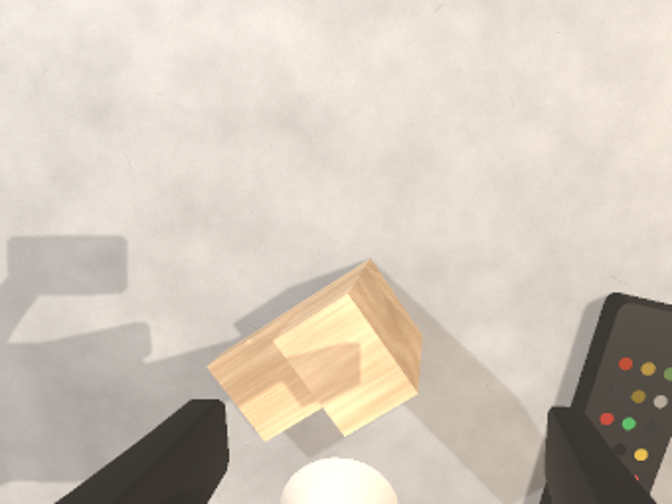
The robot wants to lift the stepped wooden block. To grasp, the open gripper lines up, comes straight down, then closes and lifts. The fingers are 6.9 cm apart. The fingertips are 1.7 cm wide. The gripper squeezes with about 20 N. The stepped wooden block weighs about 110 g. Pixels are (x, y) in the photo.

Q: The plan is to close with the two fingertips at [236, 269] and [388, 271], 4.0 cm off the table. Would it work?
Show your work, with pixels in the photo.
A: Way in: clear.
The fingers overlap it by 2.6 cm from their tips.
They meet a corner or a slope.
That's too steep for friction to hold.
Answer: No.
